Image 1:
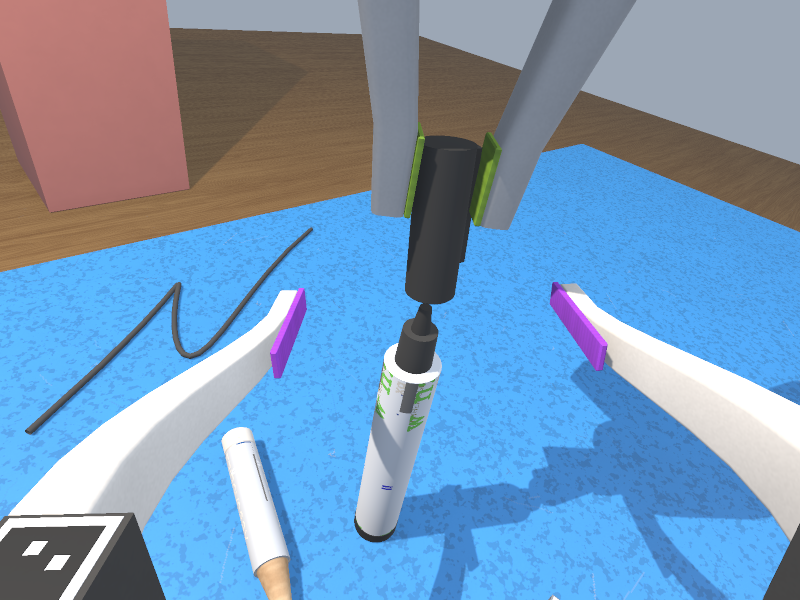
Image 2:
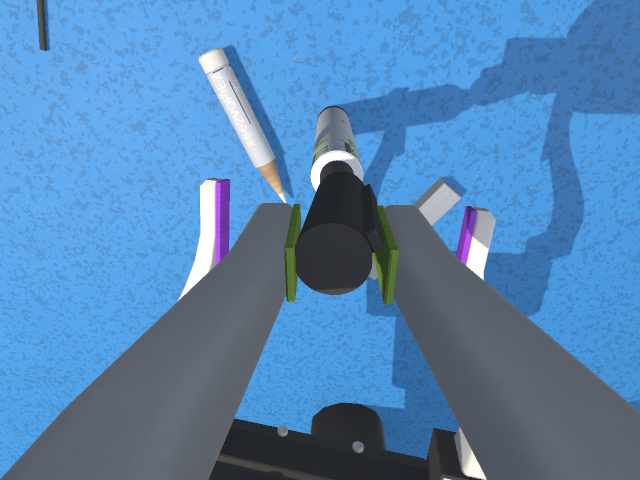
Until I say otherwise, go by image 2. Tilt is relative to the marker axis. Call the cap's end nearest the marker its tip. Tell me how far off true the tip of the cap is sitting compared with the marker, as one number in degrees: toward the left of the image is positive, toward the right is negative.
-4°
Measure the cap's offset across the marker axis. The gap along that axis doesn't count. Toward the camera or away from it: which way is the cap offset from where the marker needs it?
Toward
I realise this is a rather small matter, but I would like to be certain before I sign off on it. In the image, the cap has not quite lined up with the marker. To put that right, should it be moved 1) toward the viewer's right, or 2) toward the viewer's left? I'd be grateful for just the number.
2
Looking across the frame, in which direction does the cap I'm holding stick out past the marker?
To the right.
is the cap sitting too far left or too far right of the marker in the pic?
too far right
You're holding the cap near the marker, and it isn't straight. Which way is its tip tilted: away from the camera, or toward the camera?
away
